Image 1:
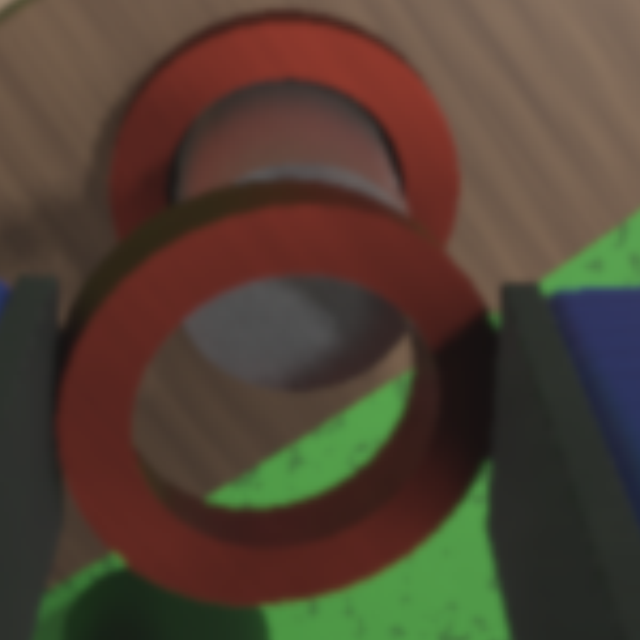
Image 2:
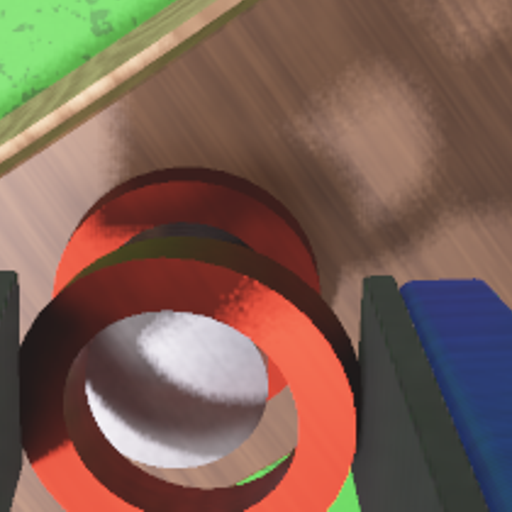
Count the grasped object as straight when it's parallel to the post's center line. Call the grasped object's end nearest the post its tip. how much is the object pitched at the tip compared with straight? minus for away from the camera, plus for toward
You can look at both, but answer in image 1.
+2°
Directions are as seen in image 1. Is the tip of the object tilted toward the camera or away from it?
toward
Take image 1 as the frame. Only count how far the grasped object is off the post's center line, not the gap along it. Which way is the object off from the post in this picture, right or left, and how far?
Left, 2.6 mm
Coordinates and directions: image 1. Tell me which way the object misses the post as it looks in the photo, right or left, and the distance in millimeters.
Left, 2.6 millimeters
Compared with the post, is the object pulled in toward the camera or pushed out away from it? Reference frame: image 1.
Pushed out
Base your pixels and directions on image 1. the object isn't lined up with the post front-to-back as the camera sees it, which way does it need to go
forward, toward the camera
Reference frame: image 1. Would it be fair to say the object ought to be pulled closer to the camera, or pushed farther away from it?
pulled
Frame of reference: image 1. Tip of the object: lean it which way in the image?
Right
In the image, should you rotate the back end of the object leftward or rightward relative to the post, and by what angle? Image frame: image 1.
Leftward, 10°
